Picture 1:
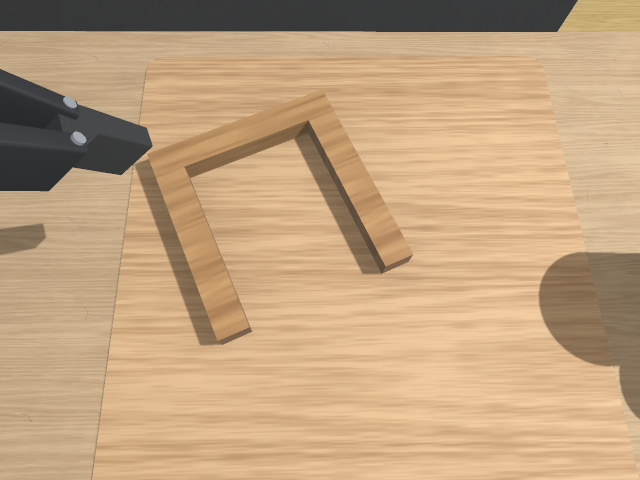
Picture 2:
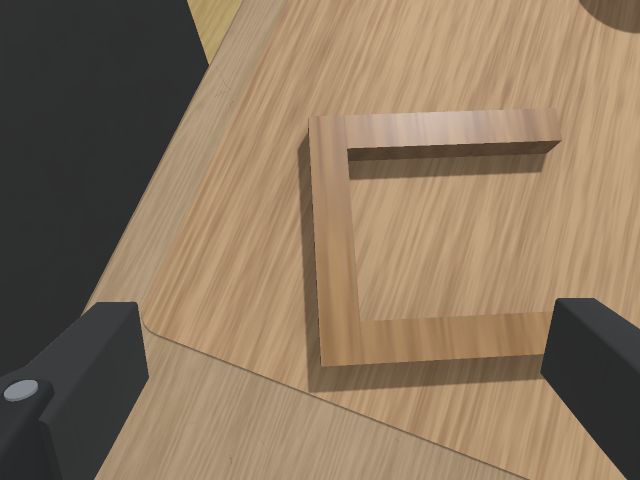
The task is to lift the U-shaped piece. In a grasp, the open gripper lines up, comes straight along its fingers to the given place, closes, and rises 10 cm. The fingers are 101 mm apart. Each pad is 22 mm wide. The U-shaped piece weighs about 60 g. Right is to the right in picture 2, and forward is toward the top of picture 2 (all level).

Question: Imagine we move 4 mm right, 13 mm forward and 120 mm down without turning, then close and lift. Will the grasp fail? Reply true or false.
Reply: true

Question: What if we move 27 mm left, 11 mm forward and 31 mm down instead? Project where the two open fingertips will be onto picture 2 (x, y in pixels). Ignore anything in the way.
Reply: (95, 311) and (409, 308)

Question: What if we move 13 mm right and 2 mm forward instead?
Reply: (198, 335) and (598, 330)

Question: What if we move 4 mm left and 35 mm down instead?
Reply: (171, 345) and (480, 341)

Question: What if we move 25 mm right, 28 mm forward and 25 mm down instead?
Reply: (261, 255) and (573, 253)

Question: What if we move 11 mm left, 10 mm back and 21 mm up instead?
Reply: (40, 394) and (556, 386)

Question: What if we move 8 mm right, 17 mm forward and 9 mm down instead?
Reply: (191, 280) and (551, 278)

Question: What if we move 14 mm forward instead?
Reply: (149, 284) and (540, 281)
